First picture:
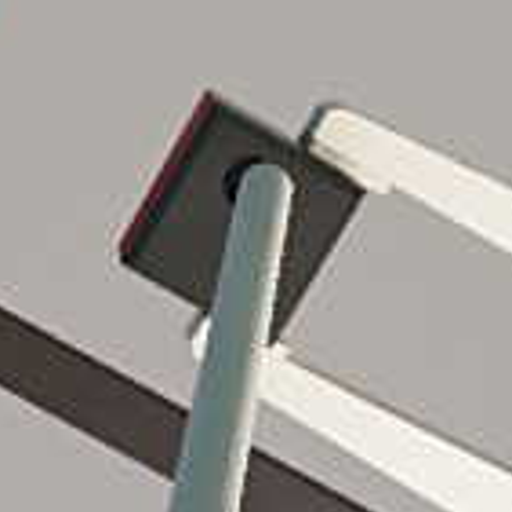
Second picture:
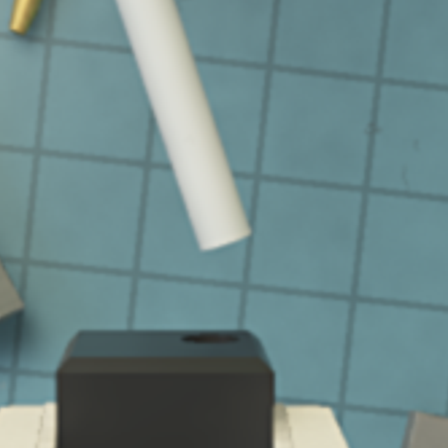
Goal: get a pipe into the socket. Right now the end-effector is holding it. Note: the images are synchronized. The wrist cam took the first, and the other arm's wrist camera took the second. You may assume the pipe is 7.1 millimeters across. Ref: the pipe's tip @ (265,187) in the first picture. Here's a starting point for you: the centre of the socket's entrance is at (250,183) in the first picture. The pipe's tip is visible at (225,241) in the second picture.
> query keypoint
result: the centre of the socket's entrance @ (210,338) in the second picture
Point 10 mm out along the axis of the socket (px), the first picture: (256,196)
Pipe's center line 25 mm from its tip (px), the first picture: (248,275)
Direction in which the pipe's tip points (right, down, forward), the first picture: [0.12, -0.60, 0.79]
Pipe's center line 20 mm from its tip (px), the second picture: (177,97)
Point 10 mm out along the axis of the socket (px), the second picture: (210,265)
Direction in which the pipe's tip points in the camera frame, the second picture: [0.33, 0.93, 0.19]
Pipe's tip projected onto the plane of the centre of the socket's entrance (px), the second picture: (225,338)
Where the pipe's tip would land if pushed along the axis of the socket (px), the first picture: (257,171)

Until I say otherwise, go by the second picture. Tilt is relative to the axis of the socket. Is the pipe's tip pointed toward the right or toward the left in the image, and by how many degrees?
Toward the right, 19.0°

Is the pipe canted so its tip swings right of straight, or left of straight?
Right

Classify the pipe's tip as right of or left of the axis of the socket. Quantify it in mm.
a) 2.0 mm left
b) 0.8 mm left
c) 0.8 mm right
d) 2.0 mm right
d

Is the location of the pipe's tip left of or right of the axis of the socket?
Right
